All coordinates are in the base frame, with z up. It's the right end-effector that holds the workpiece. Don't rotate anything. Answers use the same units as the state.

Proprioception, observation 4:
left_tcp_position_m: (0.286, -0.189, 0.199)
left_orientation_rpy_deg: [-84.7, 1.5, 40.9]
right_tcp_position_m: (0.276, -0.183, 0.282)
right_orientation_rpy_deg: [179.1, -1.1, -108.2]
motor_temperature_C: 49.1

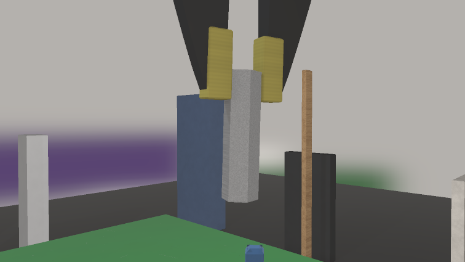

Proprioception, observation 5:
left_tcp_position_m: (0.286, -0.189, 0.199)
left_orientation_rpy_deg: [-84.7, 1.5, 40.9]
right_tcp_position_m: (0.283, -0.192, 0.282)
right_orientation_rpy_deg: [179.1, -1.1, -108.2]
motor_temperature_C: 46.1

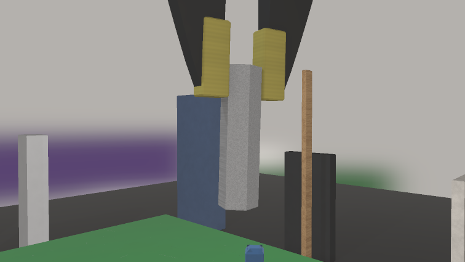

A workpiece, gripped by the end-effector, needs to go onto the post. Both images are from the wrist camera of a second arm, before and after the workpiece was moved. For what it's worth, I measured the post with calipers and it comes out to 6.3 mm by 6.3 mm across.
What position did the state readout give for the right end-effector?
(0.283, -0.192, 0.282)
